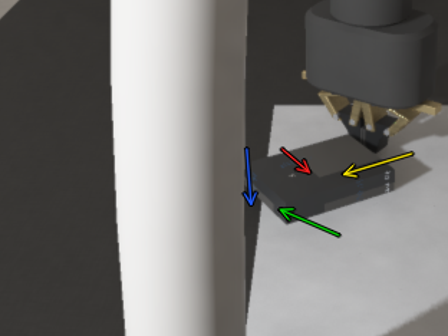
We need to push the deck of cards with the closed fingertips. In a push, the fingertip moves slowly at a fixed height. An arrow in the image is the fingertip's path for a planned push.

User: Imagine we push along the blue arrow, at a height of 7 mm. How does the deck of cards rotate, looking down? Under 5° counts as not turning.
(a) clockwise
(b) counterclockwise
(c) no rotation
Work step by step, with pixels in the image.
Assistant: The push goes from [246, 148] to [251, 204].
In the image, it goes mostly down.
The center of mass is at [318, 177].
The push's line passes left of the center of mass.
Pushing down, left of the center of mass, turns it counterclockwise.
Answer: b
